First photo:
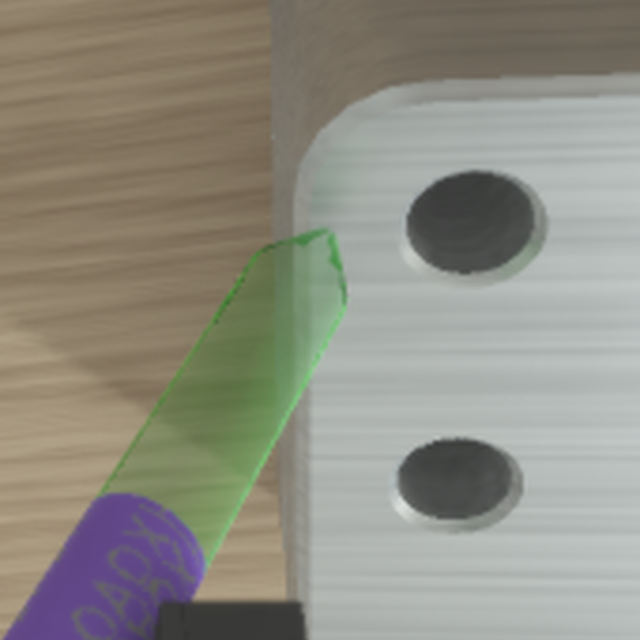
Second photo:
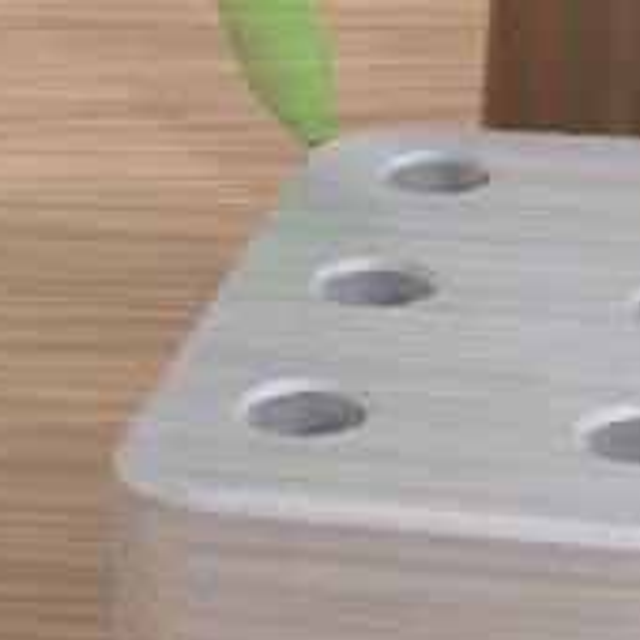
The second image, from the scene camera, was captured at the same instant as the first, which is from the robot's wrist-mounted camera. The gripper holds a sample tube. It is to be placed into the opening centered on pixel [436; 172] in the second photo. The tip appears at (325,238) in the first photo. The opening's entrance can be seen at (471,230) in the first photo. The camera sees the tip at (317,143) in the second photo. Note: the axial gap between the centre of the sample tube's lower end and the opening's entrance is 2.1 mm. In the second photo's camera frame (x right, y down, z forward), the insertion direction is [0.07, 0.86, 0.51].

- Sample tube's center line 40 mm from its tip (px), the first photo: (144,543)
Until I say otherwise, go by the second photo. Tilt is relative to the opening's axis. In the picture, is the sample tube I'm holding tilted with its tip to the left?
No
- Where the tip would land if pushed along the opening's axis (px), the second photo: (317,162)
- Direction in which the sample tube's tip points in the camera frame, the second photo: [0.41, 0.86, 0.32]
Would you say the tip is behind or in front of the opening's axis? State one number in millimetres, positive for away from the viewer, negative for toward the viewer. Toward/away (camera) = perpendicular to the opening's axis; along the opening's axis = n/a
3.5
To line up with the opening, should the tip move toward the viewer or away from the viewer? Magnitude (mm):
Toward, 3.5 mm
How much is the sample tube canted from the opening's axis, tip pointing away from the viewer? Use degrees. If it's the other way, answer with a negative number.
-7
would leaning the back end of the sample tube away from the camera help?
no
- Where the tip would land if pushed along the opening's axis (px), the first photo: (323,224)
